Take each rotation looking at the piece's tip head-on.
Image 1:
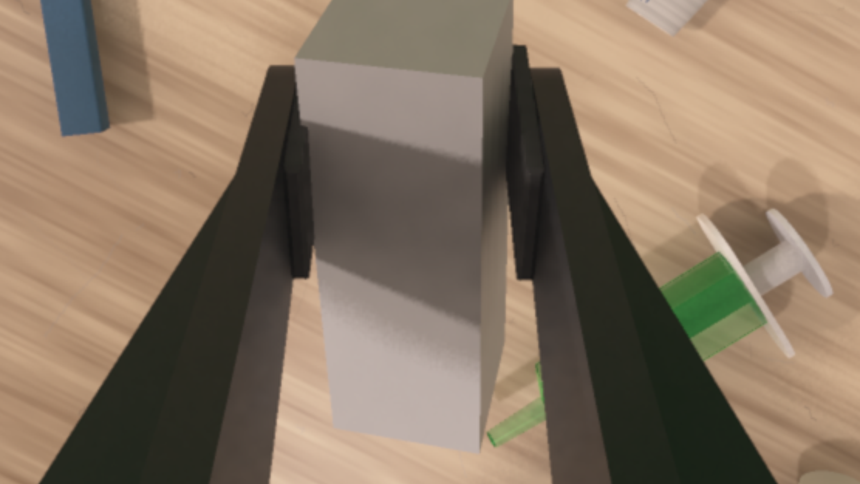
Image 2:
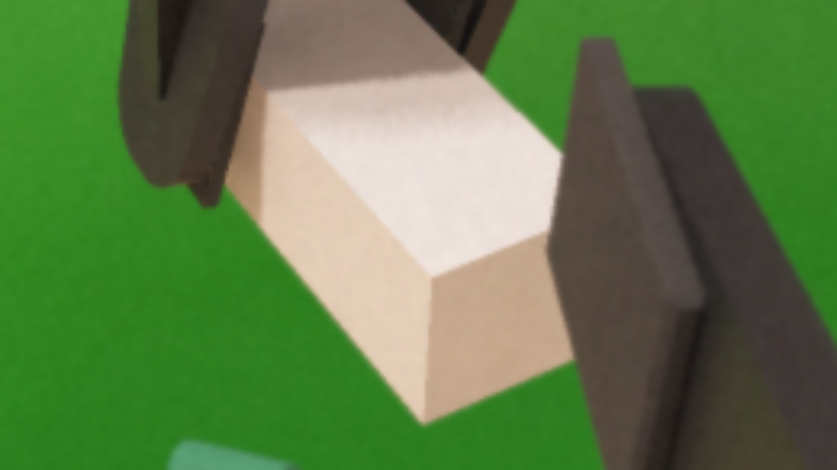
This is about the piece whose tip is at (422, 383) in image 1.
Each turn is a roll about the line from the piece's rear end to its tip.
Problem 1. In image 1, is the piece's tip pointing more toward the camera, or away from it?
away
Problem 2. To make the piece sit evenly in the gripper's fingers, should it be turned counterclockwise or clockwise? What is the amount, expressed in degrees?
clockwise, 13 degrees
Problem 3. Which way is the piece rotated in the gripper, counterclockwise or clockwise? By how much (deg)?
counterclockwise, 13 degrees
